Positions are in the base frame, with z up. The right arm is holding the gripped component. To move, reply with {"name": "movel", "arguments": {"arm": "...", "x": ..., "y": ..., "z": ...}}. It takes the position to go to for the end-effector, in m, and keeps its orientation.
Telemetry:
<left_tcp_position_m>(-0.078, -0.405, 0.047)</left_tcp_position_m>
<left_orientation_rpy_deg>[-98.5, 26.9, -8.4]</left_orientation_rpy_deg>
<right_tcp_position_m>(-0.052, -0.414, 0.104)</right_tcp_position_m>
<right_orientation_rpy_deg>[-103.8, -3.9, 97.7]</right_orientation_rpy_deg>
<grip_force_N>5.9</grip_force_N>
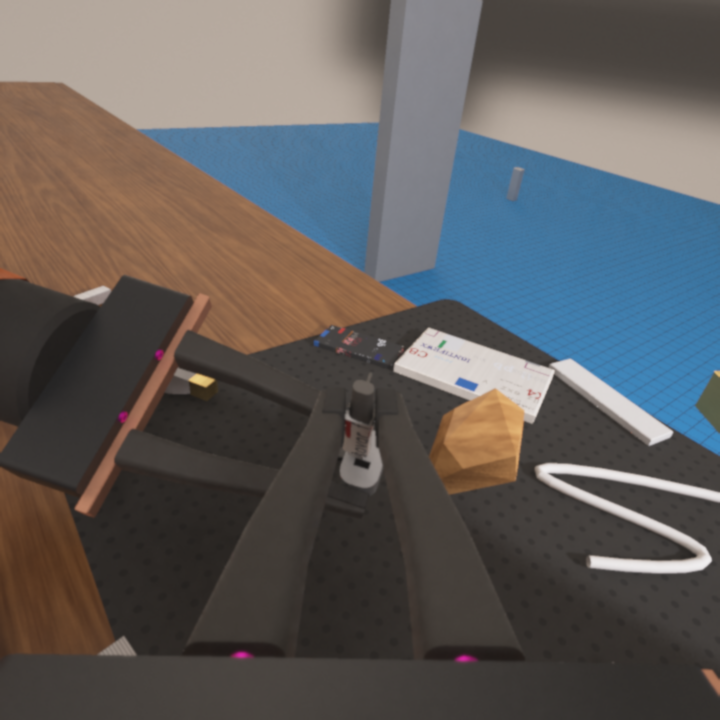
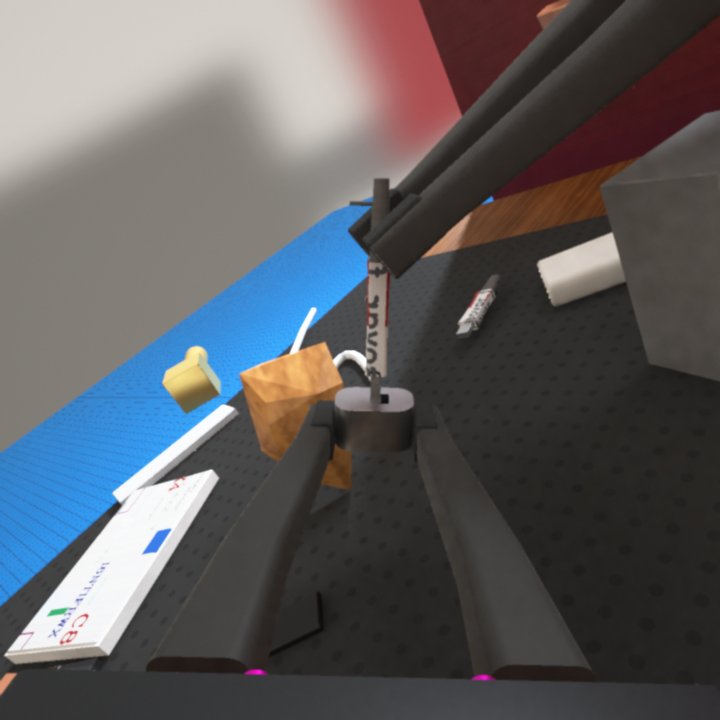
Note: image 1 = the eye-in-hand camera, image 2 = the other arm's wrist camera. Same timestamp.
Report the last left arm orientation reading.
[-98.5, 26.9, -8.4]
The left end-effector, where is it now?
(-0.078, -0.405, 0.047)
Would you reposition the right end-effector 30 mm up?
{"name": "movel", "arguments": {"arm": "right", "x": -0.052, "y": -0.414, "z": 0.134}}
